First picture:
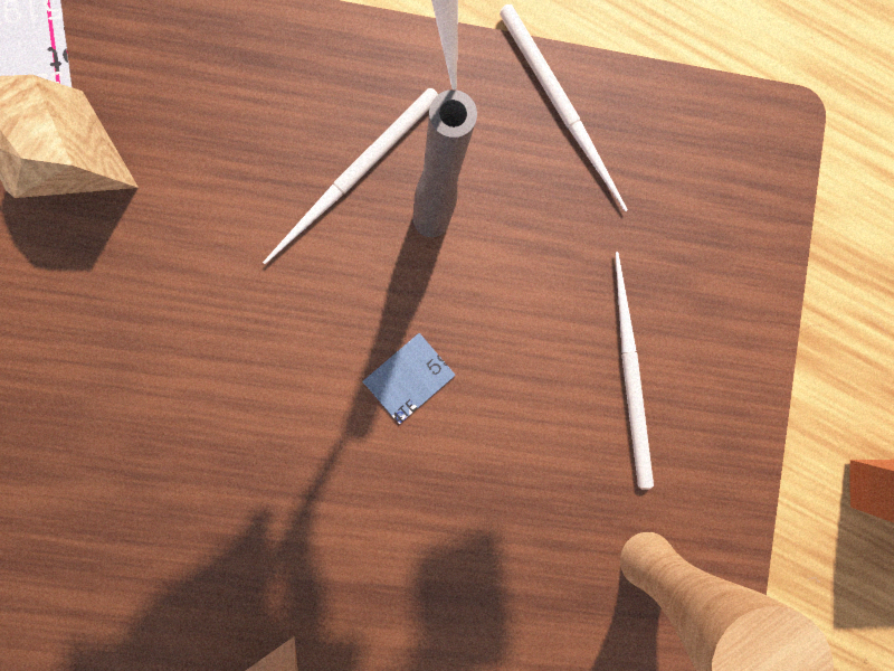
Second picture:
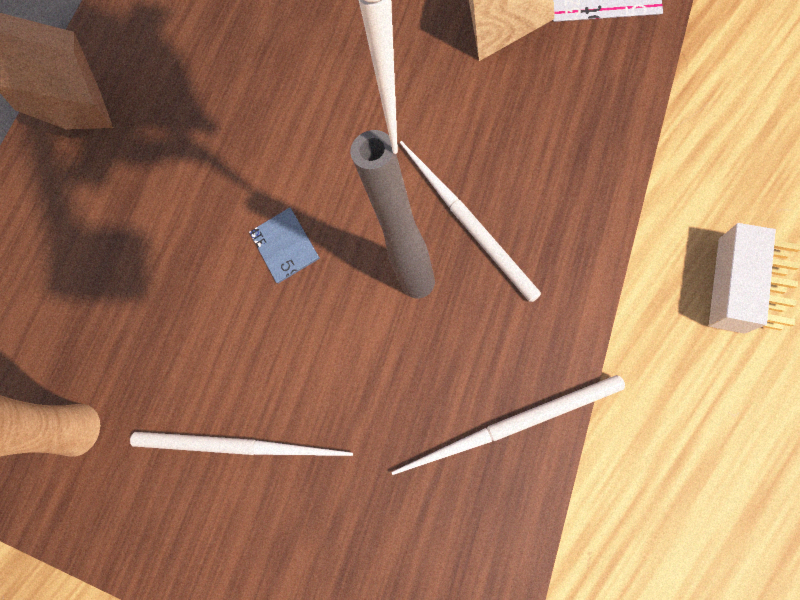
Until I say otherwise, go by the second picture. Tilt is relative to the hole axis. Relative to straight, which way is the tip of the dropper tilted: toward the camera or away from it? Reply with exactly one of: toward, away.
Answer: toward

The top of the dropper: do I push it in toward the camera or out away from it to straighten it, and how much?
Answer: In toward the camera, 6 degrees

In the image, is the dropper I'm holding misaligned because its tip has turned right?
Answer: No

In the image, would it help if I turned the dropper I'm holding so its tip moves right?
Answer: Yes

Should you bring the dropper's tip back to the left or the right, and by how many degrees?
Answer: The right, 5°

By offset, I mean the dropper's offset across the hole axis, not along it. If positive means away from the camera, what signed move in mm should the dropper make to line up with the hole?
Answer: +2.9 mm

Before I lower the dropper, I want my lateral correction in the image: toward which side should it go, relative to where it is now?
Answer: The left.

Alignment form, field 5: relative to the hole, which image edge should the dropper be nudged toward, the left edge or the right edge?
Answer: Left edge

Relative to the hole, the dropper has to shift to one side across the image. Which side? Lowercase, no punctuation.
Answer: left
